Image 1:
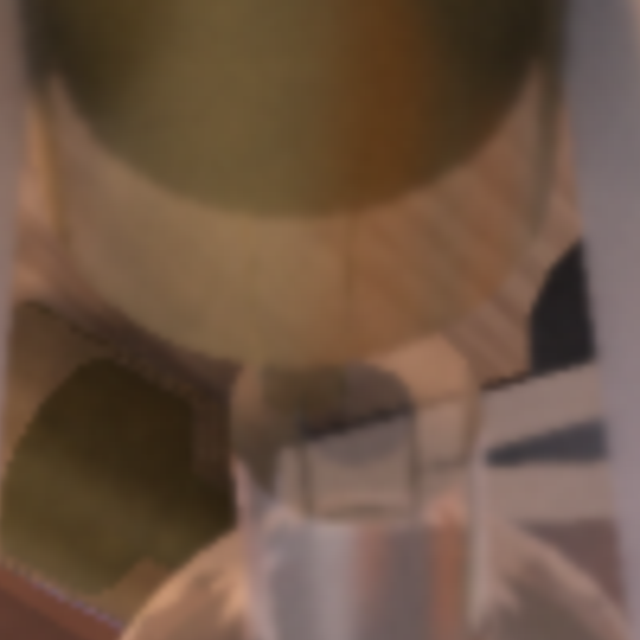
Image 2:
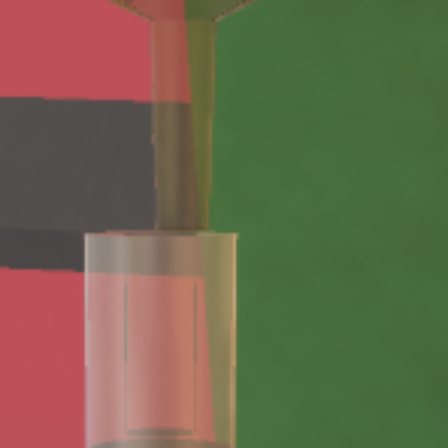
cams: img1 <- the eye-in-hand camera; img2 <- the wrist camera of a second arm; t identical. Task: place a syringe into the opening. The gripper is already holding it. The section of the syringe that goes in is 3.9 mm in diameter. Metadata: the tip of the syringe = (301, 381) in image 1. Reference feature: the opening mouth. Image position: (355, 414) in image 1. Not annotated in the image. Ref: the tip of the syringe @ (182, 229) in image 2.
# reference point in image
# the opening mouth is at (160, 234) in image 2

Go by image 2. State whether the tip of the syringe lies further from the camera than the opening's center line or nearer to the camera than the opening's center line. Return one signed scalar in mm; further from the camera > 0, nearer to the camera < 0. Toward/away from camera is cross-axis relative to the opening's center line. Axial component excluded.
1.9
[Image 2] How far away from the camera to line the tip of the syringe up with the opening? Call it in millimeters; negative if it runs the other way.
-1.9
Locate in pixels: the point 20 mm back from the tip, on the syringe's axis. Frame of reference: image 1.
(295, 52)
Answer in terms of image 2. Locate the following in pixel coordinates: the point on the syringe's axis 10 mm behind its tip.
(182, 54)
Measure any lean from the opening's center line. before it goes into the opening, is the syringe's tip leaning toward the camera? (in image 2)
no
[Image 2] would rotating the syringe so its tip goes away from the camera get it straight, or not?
no
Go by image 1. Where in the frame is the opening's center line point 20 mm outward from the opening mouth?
(334, 87)
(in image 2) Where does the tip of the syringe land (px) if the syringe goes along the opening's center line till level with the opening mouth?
(182, 232)
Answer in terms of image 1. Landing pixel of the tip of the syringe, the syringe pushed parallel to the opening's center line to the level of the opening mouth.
(301, 384)
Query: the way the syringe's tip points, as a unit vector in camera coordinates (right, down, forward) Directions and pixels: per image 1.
[0.01, 0.63, 0.78]
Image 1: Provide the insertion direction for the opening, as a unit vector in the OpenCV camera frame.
[0.05, 0.63, 0.77]
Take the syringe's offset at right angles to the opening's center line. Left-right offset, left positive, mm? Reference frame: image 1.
1.9 mm
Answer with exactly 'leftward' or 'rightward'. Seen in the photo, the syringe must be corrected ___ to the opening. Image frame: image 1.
rightward
